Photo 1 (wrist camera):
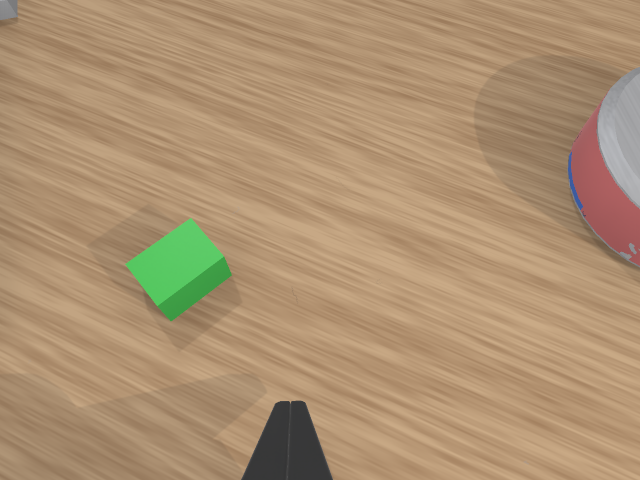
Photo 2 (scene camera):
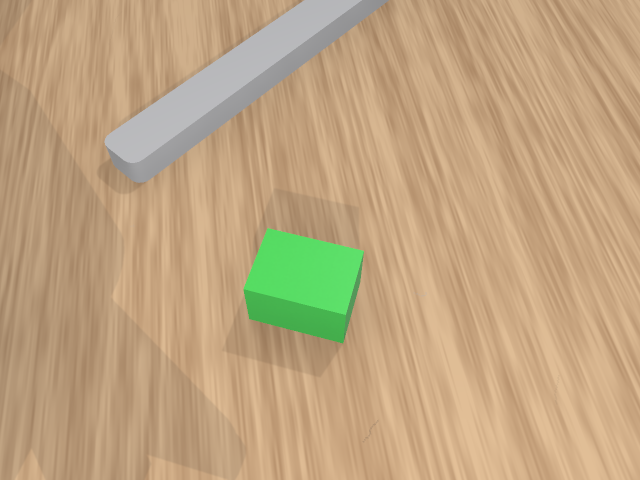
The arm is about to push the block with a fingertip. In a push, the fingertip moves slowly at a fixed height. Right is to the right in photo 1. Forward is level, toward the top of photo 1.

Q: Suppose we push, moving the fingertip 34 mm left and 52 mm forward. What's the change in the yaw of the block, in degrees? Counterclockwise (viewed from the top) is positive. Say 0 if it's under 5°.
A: 24

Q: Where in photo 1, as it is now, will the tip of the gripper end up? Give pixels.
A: (201, 258)
